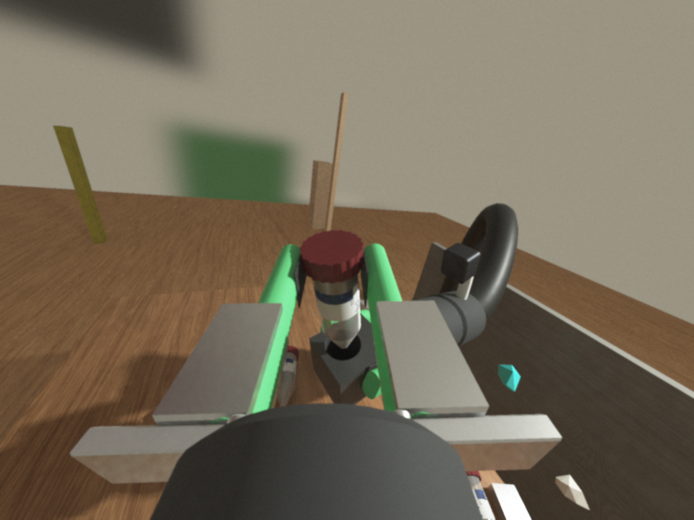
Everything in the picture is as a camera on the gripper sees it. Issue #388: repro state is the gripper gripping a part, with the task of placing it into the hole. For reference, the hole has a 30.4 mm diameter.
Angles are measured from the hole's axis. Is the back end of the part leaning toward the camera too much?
Yes

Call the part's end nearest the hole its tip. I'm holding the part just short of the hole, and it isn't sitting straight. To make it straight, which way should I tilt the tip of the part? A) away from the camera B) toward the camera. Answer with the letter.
B

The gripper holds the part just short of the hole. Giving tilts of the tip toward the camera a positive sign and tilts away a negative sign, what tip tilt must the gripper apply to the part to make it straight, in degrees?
+3°

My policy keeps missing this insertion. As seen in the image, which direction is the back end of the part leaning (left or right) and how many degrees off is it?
Left, 4 degrees

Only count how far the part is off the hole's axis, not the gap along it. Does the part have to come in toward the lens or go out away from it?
out

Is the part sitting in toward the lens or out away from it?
in
